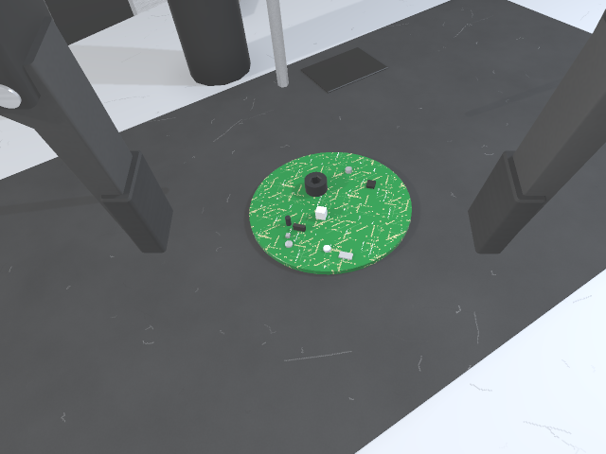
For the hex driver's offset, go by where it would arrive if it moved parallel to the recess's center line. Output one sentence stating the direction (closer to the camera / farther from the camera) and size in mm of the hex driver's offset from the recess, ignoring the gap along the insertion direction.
The hex driver is 21.4 mm farther from the camera.
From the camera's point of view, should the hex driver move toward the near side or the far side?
Toward the near side.
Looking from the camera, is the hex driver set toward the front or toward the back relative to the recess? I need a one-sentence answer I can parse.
It is set toward the back.
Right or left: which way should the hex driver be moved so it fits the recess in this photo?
right
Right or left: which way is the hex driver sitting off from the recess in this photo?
left
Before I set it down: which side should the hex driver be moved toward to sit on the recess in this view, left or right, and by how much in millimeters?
Right, 14.6 millimeters
